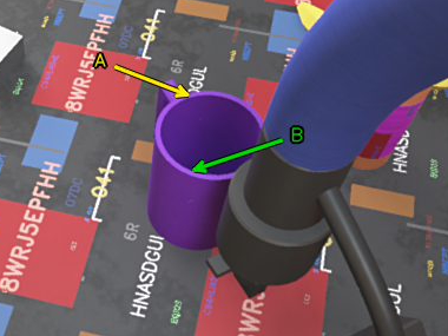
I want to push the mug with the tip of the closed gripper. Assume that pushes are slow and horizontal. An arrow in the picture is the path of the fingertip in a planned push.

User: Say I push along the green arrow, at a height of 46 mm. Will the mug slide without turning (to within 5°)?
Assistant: Yes
